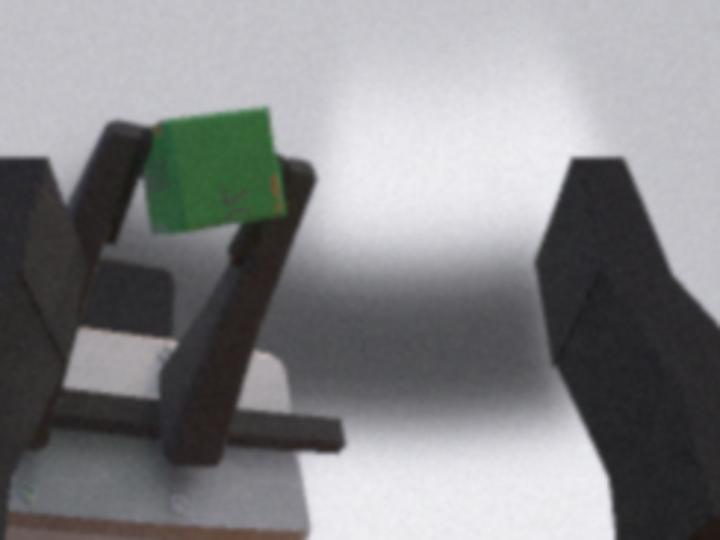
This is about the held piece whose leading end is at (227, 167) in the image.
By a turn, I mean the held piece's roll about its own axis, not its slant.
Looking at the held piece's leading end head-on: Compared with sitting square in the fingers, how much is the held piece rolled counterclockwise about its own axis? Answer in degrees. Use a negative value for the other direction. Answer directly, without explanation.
20
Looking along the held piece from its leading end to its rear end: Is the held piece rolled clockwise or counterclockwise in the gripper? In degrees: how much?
counterclockwise, 20°
